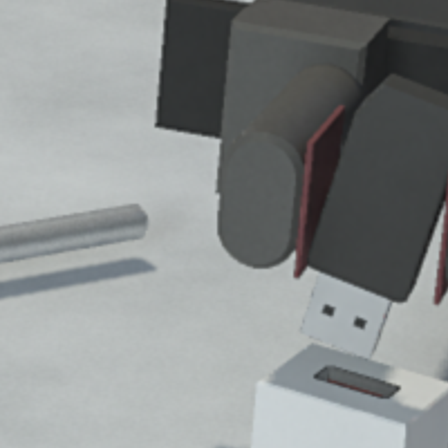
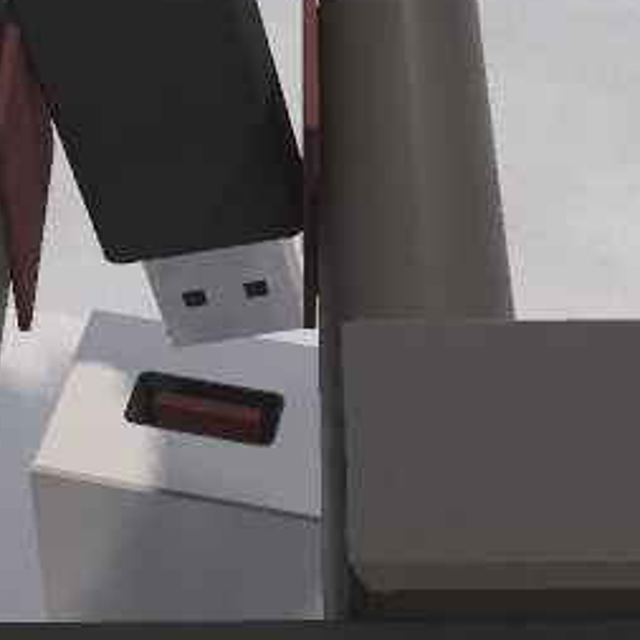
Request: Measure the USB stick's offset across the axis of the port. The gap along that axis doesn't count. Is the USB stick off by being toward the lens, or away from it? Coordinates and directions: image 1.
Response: Toward the lens, 2 mm.
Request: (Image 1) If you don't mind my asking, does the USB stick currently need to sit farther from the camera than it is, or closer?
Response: farther
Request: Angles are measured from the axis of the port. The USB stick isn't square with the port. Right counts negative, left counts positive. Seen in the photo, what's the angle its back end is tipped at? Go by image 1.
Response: -12°
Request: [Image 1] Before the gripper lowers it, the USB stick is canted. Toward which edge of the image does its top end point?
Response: Right
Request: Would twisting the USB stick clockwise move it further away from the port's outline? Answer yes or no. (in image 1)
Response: No
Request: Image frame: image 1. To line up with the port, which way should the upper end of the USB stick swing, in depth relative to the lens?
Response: Away from the lens
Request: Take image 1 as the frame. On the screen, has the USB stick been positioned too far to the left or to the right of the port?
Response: It has been positioned too far to the left.
